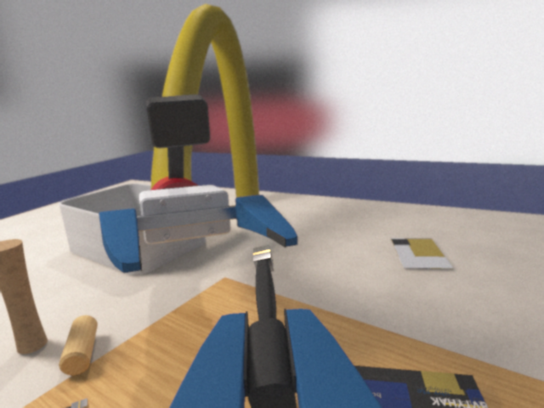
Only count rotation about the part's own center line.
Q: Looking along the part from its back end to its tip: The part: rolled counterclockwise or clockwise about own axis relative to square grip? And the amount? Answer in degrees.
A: counterclockwise, 10.8 deg
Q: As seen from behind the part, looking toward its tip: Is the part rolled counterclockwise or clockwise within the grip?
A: counterclockwise
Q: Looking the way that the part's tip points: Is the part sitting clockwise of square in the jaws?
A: no
